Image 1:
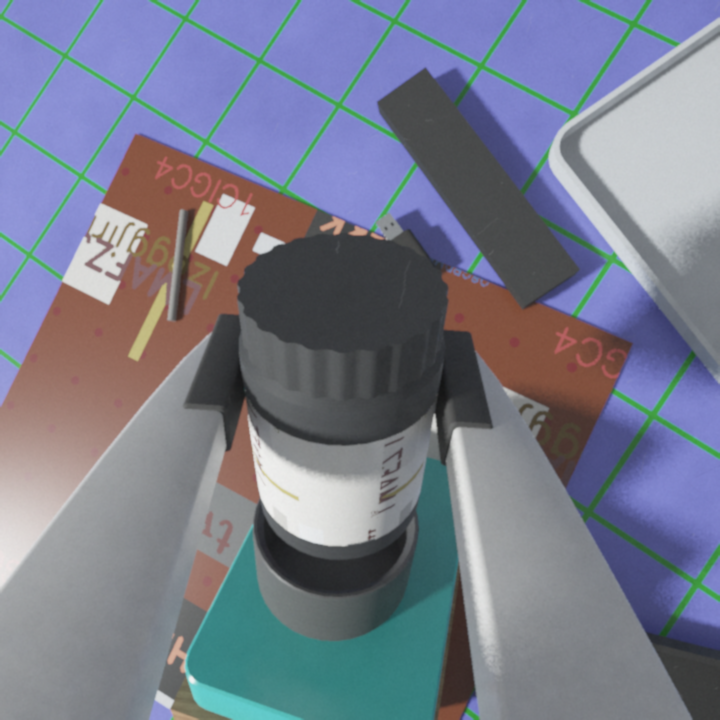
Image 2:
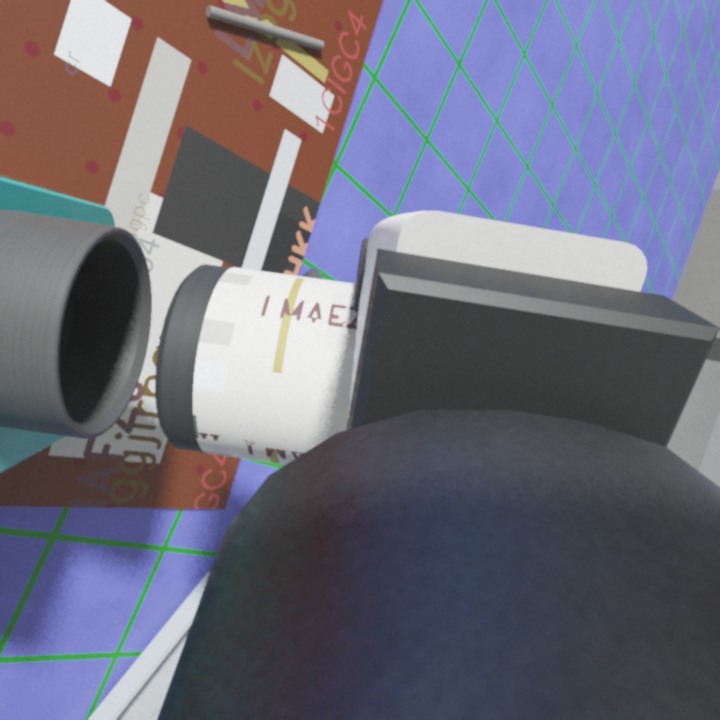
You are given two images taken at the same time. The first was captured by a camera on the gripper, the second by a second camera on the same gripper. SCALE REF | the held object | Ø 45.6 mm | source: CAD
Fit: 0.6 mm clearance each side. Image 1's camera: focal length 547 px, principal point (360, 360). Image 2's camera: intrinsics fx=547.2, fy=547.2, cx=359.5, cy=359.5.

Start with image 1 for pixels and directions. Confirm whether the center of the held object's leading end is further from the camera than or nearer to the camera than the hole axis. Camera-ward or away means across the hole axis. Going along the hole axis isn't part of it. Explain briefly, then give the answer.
Image 1: leading end at (340, 490), hole at (336, 518)
Image 2: leading end at (189, 355), hole at (112, 334)
Let g be the gap along the axis, d the offset away from image 1's camera, and s the offset to the right in image 1
s ≈ 0.5 mm
In image 1 it looks 7.8 mm out along the axis: 0.57 g + 0.82 d = 7.8
In image 2 it looks 17.8 mm out along the axis: 0.92 g + 0.35 d + 0.16 s = 17.8
Solving: g = 21.3 mm, d = -5.3 mm
So: Nearer
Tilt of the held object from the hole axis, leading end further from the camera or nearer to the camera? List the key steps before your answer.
If it were straight, the held object would be seen about 37° from end-on
It's seen about 35° from end-on
Its back end leans 37 - 35 = 2° nearer to the camera, so its leading end points further from the camera
So: Further
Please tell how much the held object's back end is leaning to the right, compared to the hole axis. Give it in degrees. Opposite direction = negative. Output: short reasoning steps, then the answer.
Leading end at (340, 490)
50 mm back along its center line: (342, 362)
If it were straight, that would be at (349, 357)
The difference has a component of 6.4 px to the left
At about 4.3 px/mm, that's 6.4 / 4.3 = 1.5 mm
Its back end leans asin(1.5 / 50) = 2° that way, so its leading end points to the right
So: -2
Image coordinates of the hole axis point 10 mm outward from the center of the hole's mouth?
(337, 499)
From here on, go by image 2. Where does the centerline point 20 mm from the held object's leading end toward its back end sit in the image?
(269, 366)
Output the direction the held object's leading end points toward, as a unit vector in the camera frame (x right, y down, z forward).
[-0.99, -0.14, 0.01]
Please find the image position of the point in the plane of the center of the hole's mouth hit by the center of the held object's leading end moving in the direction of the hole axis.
(103, 342)
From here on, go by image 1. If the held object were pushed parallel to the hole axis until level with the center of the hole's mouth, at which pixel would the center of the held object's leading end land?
(337, 531)
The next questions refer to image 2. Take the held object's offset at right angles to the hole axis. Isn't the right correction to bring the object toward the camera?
No
